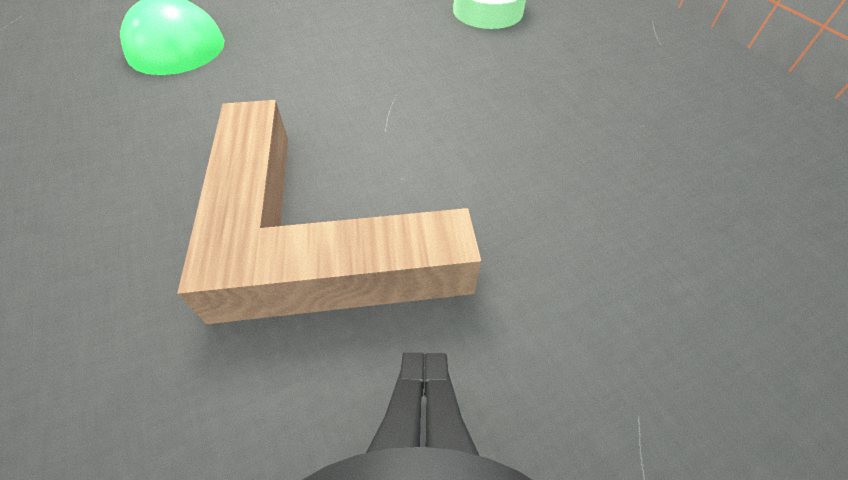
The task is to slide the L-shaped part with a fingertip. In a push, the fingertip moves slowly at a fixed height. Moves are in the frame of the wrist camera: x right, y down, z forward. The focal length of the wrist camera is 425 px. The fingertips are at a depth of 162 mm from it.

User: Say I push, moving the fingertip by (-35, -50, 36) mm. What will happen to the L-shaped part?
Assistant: It slides, and turns counterclockwise by about 10° (seen from above).

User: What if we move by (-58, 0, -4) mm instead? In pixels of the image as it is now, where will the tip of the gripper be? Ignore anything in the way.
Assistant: (269, 363)

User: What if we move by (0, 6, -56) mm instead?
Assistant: (425, 448)
